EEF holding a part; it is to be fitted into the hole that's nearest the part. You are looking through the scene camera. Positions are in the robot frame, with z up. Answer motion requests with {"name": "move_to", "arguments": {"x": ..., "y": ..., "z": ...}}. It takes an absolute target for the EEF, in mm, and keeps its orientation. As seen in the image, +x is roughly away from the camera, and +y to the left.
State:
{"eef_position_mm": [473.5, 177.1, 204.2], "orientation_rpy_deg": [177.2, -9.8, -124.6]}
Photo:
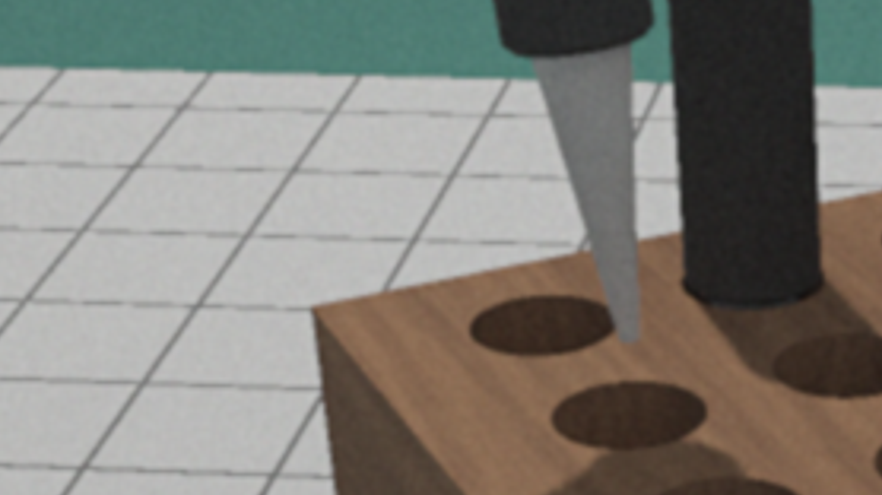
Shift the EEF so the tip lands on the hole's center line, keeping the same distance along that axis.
{"name": "move_to", "arguments": {"x": 470.3, "y": 177.3, "z": 204.2}}

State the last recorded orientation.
[177.2, -9.8, -124.6]
